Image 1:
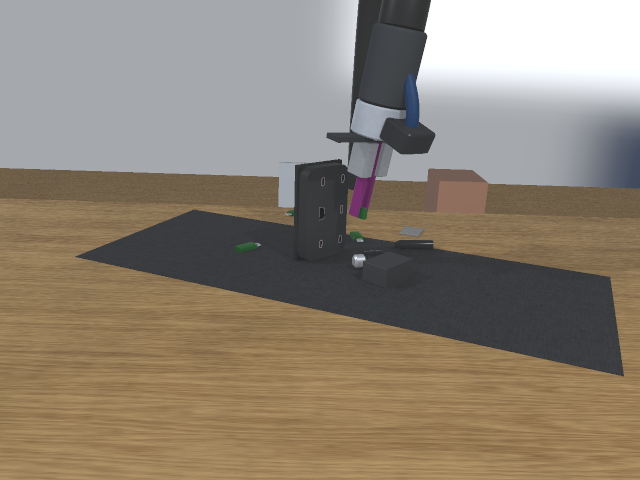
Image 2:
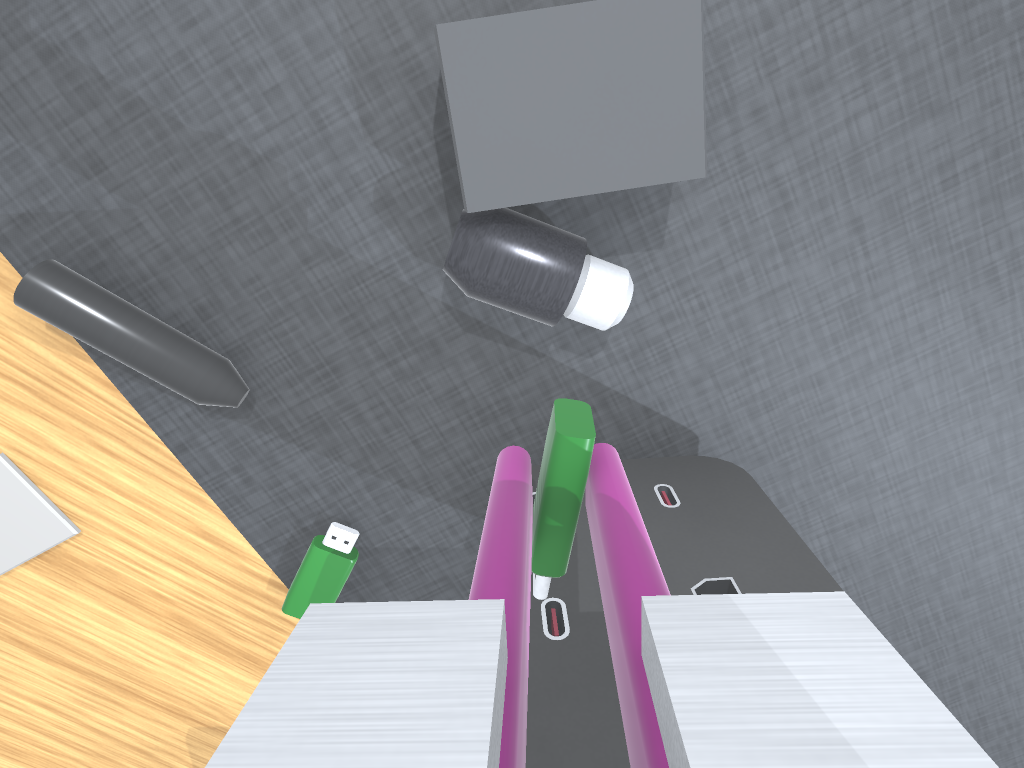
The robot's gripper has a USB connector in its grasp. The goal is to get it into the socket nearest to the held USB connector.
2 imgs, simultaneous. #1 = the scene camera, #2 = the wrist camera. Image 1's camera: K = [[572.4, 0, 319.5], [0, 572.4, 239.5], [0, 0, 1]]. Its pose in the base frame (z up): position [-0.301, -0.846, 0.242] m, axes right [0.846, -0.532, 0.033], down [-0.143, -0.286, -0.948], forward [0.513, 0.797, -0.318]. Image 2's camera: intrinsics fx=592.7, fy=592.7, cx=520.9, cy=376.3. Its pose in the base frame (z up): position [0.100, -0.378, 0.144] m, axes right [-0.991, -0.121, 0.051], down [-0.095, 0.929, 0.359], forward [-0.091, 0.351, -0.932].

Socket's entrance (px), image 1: [341, 209]
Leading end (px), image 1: [349, 208]
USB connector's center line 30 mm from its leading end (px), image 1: [363, 213]
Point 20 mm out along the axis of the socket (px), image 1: [353, 213]
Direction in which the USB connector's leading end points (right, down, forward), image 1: [-0.51, -0.25, 0.82]
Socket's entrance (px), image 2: [554, 618]
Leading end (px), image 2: [540, 583]
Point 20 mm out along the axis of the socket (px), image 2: [552, 526]
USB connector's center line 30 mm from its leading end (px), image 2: [571, 431]
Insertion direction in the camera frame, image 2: [0.04, 0.93, 0.36]
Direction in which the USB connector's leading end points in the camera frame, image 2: [-0.15, 0.91, 0.39]
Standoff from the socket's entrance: 10.7 mm
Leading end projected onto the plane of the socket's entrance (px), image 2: [541, 631]
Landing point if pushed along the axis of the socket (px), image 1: [343, 206]
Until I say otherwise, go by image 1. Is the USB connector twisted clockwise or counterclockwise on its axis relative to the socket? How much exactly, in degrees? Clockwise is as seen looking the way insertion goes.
Clockwise, 4.4°
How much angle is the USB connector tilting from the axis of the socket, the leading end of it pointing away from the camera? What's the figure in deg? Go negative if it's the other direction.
10.7
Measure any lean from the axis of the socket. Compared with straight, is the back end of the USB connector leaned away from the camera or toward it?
Toward the camera
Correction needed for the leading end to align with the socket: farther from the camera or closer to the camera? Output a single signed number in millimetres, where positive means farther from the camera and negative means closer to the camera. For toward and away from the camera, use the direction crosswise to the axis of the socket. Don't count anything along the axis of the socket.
-1.4
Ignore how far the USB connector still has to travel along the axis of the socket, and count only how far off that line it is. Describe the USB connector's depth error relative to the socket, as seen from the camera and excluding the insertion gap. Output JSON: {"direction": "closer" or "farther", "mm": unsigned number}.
{"direction": "farther", "mm": 1.4}
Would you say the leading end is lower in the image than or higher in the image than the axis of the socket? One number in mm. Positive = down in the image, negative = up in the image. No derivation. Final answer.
-3.8
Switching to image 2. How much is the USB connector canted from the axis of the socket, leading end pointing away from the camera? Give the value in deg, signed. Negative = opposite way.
1.7
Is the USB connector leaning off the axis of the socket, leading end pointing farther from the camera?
Yes
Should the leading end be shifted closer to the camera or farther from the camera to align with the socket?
Farther
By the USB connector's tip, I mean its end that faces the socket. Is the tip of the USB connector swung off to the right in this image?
No.
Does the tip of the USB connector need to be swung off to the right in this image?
Yes.
